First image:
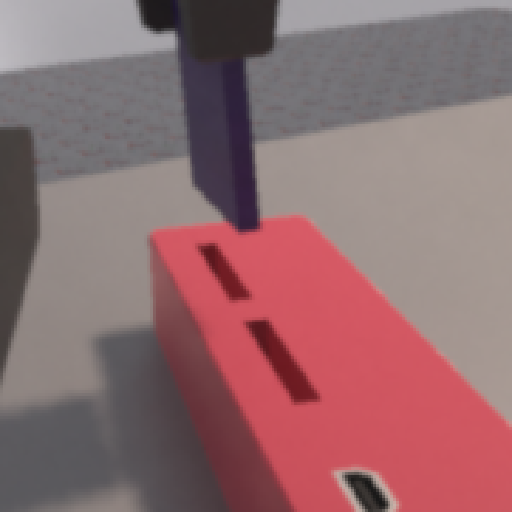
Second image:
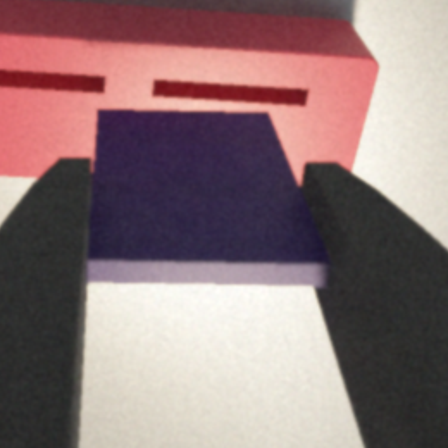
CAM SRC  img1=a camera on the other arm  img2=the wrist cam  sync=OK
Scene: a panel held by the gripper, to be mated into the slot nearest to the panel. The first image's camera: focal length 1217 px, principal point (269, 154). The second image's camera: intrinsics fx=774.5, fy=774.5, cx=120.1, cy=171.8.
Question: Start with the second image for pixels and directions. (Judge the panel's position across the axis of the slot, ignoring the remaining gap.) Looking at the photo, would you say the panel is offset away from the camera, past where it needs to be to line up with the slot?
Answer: No

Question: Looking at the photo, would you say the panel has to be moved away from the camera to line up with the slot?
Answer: Yes

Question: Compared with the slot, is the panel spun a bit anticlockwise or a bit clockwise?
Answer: anticlockwise

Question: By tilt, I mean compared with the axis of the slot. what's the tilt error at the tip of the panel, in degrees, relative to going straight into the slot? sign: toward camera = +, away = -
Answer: -3.4°

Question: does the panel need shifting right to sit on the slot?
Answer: yes
